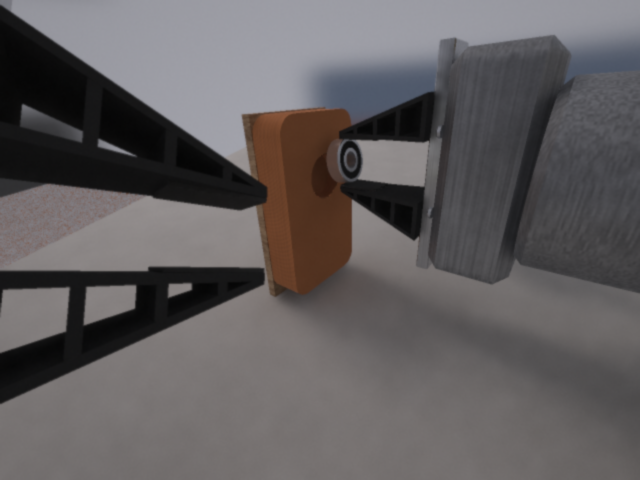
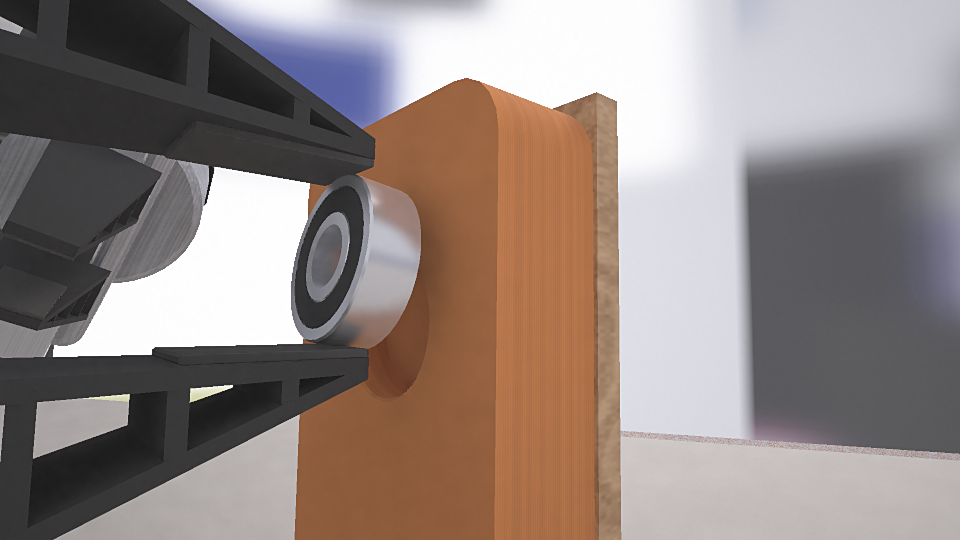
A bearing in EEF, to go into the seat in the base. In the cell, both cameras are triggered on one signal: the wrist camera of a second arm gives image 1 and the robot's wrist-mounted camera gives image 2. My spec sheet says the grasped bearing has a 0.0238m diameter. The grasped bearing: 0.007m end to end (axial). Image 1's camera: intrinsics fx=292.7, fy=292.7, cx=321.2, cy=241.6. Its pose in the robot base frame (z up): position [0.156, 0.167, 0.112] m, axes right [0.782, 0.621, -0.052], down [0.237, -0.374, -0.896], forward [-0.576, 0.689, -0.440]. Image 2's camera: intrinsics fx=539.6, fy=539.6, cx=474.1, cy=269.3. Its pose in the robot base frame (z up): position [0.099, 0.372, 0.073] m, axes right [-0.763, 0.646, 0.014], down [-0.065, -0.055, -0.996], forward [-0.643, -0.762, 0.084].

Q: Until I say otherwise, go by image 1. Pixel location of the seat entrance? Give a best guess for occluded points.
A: (325, 176)
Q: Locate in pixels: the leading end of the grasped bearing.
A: (340, 161)
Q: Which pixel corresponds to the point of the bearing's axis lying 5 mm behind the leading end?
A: (347, 160)
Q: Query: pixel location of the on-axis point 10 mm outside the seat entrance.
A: (340, 178)
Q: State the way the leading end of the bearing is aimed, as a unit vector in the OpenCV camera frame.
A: [-0.76, -0.09, 0.65]
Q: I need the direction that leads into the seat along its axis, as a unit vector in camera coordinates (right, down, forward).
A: [-0.78, -0.24, 0.58]
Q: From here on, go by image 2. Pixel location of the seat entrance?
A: (383, 321)
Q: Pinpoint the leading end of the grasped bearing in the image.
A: (373, 268)
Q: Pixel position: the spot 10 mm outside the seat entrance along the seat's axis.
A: (324, 321)
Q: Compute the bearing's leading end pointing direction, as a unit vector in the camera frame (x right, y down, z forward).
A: [0.76, 0.22, 0.61]
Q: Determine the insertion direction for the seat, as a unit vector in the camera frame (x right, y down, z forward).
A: [0.76, 0.06, 0.64]
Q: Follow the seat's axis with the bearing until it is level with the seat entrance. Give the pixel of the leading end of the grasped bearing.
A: (406, 270)
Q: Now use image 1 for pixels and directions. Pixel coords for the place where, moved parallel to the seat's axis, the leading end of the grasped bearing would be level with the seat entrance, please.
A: (331, 160)
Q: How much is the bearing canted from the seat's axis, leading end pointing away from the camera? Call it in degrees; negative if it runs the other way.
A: 3.0
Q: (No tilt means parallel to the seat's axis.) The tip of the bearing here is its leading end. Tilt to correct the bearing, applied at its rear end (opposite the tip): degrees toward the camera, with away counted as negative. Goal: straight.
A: -3.0°
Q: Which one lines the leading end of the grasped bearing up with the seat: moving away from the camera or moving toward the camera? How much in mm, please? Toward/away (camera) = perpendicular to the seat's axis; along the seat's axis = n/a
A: Toward, 4 mm
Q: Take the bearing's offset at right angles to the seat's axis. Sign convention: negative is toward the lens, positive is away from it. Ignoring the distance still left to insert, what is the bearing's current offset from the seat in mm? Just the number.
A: 4
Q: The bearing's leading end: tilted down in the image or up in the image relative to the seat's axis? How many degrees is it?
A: Down, 8.8°
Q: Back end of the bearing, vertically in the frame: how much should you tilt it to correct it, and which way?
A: 8.8°, down
